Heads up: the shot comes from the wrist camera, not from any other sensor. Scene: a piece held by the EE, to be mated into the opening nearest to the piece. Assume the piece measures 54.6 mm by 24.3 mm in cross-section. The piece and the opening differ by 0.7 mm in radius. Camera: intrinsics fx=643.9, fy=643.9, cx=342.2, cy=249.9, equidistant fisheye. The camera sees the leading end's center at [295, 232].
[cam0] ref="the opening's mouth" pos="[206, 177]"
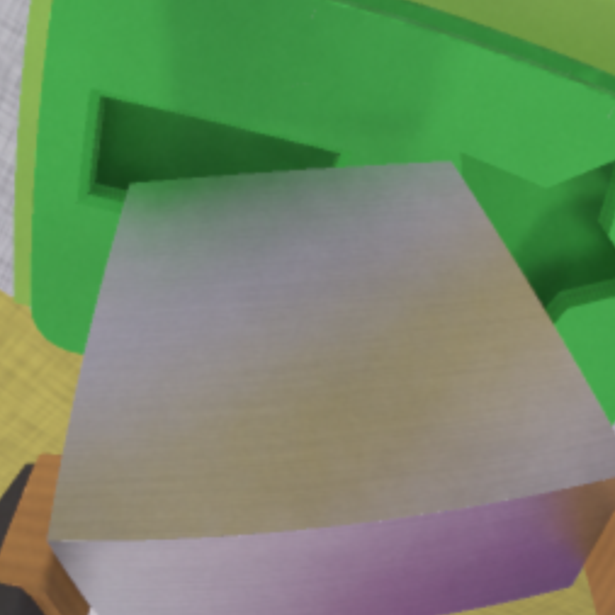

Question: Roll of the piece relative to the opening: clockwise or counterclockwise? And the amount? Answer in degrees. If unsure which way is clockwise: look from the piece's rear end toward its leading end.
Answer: counterclockwise, 17°

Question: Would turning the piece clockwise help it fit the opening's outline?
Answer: Yes.

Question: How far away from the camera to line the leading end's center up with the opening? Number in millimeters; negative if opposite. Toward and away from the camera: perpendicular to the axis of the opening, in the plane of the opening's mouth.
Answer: 10.6

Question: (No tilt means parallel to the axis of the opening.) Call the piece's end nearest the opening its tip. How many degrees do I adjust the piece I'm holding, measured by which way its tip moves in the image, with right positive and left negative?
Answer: 7°

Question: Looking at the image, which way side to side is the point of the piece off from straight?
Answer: Left

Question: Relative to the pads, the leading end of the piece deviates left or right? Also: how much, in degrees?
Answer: left, 8°

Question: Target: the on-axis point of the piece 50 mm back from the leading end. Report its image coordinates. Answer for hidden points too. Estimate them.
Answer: [332, 461]

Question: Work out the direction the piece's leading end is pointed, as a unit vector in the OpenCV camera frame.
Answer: [-0.14, -0.55, 0.82]

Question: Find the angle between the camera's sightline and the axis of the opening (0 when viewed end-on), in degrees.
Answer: 28°

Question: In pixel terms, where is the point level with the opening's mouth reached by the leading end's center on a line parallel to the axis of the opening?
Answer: [300, 153]

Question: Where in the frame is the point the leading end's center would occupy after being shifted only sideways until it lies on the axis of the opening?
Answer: [178, 259]

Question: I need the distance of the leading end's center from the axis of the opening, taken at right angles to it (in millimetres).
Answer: 22.2 mm
